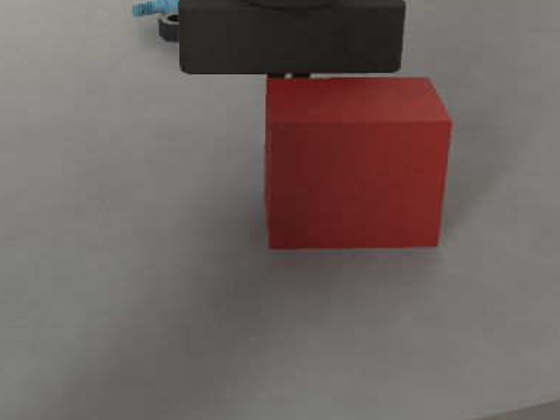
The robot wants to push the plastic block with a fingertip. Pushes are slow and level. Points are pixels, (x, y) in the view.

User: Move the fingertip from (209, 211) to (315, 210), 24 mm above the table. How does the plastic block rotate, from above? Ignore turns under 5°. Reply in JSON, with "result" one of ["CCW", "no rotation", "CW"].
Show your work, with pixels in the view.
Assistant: In the view, it goes mostly right.
The center of mass is at (350, 161). Projected to the push's height, it's at (349, 185).
The push's line passes below the center of mass.
Pushing right, below the center of mass, turns it counterclockwise.
Answer: {"result": "CCW"}
